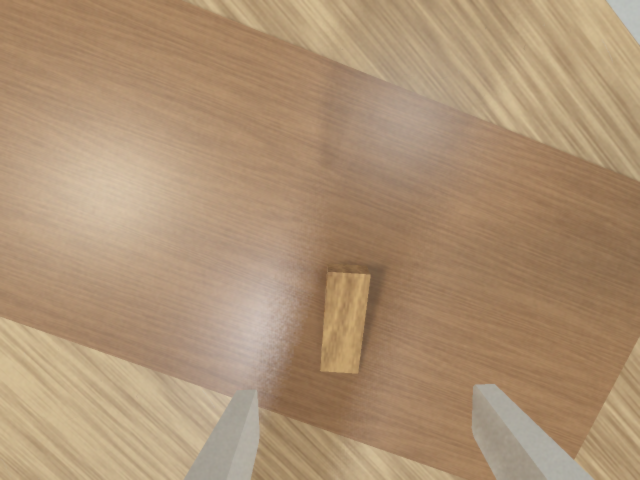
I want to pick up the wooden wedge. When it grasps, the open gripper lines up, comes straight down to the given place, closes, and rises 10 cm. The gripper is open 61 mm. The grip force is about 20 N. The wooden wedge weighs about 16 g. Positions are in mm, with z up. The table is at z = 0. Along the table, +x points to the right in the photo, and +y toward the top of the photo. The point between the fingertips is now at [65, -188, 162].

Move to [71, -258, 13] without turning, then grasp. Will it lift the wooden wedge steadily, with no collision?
No.
